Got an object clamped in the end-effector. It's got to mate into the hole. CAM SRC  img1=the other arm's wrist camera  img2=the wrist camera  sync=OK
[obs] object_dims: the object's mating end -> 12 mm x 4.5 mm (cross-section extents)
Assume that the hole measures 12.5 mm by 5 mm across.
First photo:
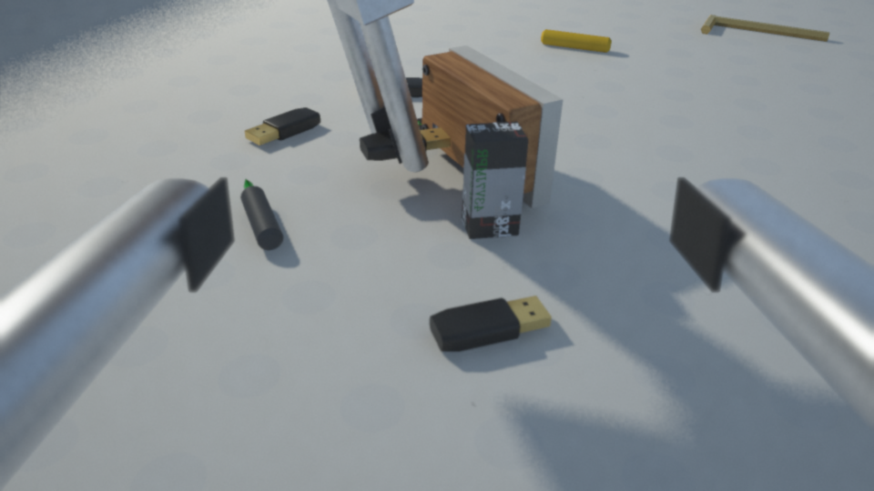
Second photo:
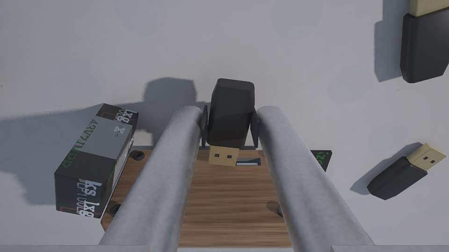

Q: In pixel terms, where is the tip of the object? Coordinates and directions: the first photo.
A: (445, 137)
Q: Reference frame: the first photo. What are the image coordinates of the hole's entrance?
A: (438, 132)
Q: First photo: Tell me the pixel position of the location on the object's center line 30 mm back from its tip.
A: (382, 146)
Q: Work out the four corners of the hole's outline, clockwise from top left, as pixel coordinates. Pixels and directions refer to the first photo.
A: (432, 122), (445, 132), (445, 142), (432, 132)
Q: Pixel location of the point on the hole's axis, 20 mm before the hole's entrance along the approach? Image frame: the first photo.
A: (400, 140)
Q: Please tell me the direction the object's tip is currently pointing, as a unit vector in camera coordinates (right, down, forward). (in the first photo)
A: [0.93, -0.18, 0.32]
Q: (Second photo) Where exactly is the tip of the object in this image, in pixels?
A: (221, 161)
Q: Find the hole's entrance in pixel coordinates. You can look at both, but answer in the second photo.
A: (247, 161)
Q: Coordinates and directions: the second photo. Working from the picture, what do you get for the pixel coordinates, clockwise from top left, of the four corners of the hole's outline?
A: (233, 157), (260, 157), (261, 165), (233, 165)
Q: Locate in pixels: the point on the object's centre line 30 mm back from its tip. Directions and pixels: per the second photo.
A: (232, 104)
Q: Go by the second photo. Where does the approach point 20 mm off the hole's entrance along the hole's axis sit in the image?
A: (249, 126)
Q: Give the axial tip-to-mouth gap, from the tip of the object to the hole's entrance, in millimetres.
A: 2.9 mm
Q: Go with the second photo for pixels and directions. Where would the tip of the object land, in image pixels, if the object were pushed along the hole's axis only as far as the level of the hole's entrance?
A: (221, 166)
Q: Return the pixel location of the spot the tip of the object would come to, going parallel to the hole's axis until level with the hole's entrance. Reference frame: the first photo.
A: (451, 135)
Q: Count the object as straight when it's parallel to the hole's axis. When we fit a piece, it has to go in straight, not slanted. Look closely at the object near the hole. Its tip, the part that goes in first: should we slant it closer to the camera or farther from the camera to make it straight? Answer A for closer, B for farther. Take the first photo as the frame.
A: B
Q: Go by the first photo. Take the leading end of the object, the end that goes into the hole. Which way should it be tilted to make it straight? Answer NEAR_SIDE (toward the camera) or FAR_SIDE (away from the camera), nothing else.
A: FAR_SIDE
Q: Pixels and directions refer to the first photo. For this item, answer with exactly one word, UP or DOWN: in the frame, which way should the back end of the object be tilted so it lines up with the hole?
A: DOWN
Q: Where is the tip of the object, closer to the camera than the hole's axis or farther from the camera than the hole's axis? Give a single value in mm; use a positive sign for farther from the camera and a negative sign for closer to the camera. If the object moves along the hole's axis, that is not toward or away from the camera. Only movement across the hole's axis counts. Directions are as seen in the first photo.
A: -11.7
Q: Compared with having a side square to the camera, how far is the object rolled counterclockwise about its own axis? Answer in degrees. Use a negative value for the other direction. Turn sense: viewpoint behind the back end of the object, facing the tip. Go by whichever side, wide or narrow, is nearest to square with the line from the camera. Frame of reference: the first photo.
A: -27
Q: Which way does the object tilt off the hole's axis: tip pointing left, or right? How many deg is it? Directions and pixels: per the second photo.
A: Left, 8°
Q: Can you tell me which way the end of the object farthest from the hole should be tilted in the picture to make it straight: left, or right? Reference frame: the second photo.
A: Left
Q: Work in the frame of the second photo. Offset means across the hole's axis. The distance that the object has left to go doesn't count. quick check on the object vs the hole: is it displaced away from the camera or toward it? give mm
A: toward the camera, 3.8 mm
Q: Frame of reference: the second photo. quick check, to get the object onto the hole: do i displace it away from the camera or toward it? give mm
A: away from the camera, 3.8 mm
